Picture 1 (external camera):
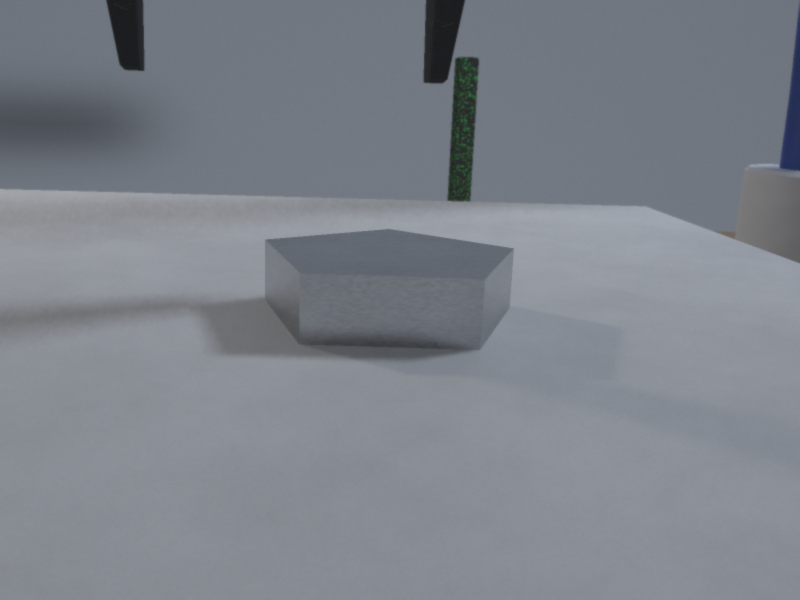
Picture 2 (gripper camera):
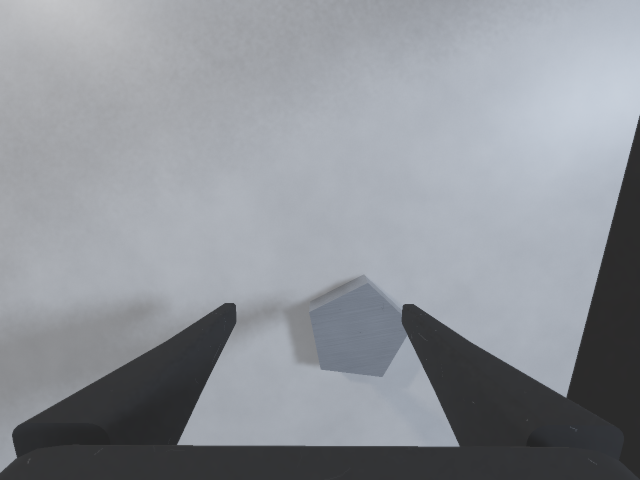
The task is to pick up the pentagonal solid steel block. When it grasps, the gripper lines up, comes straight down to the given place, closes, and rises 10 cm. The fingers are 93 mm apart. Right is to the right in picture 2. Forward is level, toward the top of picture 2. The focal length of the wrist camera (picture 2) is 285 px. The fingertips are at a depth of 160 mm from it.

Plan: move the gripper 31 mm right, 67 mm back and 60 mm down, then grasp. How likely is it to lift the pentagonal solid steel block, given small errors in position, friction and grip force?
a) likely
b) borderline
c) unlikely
b

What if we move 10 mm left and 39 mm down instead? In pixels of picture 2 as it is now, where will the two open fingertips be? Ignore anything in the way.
[237, 287] and [371, 288]

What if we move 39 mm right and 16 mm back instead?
[305, 338] and [467, 339]

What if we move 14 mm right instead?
[262, 312] and [427, 313]

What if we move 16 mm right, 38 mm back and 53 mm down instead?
[279, 327] and [400, 328]

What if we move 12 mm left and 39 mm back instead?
[219, 375] and [376, 375]

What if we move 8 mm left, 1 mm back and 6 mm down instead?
[225, 310] and [385, 311]

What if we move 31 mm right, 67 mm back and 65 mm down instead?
[300, 352] and [412, 353]
